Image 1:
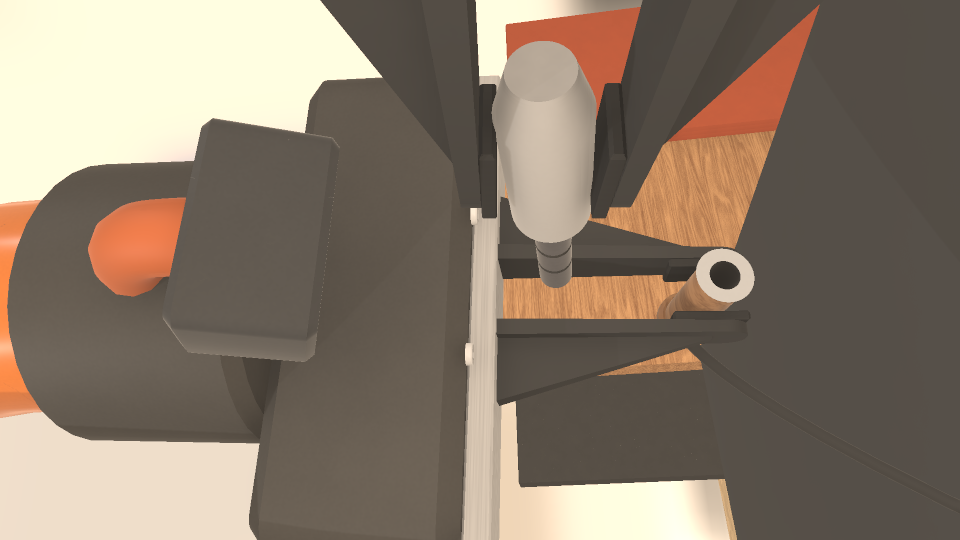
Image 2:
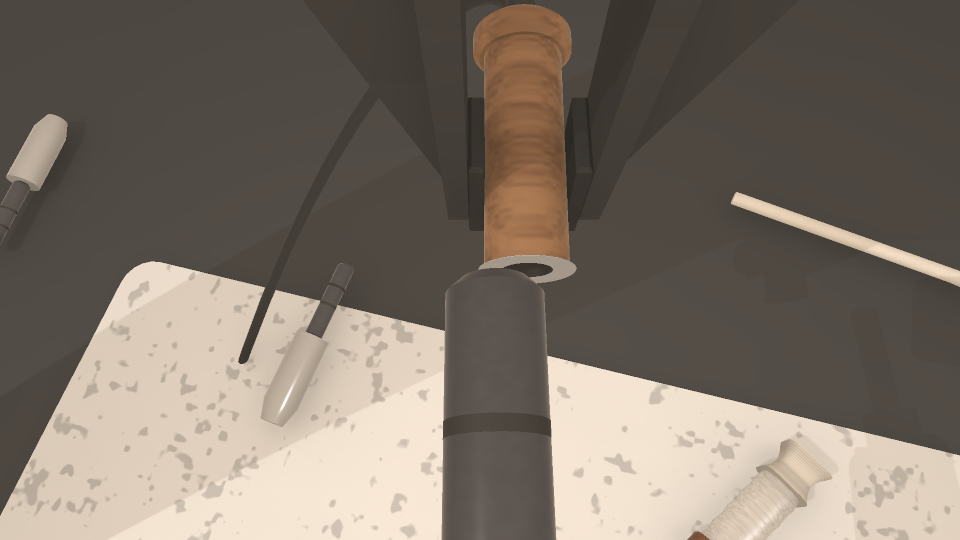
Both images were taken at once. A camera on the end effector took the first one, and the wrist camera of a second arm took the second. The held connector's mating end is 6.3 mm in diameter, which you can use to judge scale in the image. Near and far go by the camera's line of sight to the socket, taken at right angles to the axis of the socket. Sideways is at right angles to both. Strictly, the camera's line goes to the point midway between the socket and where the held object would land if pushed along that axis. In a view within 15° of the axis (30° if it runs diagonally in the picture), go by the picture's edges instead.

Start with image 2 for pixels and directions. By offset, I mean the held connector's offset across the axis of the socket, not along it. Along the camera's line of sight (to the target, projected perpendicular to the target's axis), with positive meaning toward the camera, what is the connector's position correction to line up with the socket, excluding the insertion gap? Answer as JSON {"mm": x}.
{"mm": -38}
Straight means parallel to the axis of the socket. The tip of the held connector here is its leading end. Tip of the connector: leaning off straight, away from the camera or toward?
Away
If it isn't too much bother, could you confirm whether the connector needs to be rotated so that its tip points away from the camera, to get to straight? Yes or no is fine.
No
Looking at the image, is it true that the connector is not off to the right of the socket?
Yes
